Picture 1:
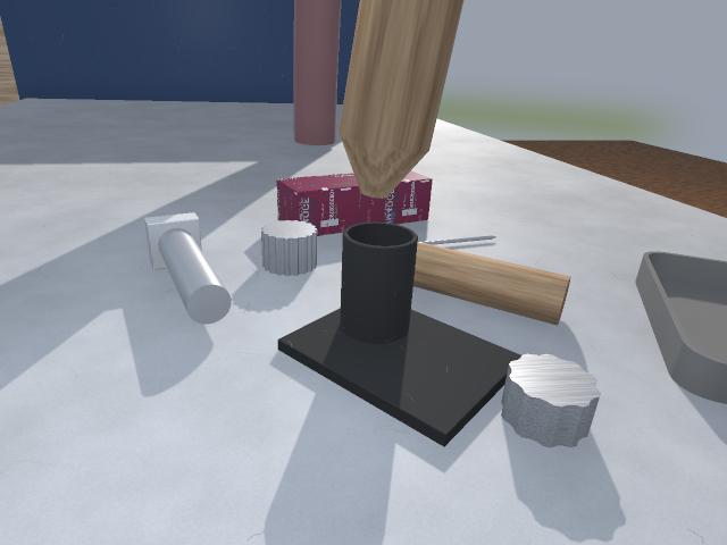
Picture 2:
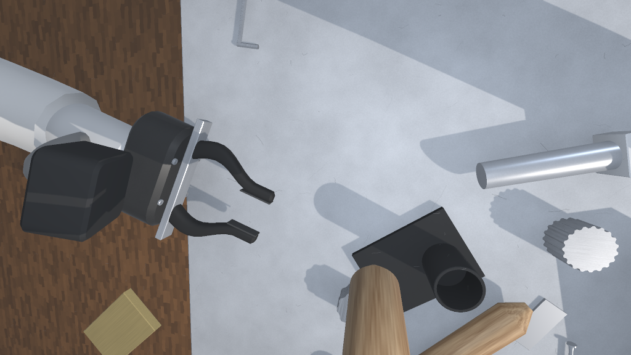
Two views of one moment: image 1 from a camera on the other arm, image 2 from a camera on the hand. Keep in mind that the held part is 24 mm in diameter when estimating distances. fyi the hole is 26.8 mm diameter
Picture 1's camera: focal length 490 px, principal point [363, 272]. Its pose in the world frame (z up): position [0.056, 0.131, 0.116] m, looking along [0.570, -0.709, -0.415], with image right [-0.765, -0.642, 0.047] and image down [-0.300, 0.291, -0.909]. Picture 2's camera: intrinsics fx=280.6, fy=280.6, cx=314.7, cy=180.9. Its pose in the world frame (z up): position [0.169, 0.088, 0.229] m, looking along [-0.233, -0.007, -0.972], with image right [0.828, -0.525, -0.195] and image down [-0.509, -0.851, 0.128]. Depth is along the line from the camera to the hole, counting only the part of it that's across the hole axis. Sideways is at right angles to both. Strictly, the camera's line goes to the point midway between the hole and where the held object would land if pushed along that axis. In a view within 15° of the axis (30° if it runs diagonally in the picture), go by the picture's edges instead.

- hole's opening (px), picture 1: [380, 234]
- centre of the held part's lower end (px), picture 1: [373, 194]
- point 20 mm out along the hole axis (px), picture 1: [383, 185]
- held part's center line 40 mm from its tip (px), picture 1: [405, 33]
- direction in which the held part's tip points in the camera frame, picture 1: [-0.18, 0.91, 0.36]
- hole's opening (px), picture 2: [459, 289]
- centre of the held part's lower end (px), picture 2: [373, 270]
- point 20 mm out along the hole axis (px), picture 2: [470, 308]
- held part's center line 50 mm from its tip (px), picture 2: [375, 346]
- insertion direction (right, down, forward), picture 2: [0.20, -0.13, 0.97]
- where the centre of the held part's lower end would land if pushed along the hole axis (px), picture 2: [373, 248]
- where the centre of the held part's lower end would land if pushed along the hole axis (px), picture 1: [367, 300]

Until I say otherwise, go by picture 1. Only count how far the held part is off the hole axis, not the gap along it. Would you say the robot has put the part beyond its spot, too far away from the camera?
No

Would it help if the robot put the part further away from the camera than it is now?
Yes

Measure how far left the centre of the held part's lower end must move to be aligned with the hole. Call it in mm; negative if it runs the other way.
-3.0

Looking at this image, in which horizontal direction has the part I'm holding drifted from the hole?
To the left.

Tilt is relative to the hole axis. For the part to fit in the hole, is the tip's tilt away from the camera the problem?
No

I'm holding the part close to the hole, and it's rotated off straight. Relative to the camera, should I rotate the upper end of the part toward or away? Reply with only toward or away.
toward

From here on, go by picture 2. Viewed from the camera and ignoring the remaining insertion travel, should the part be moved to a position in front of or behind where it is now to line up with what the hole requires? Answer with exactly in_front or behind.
behind

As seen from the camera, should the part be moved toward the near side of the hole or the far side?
far
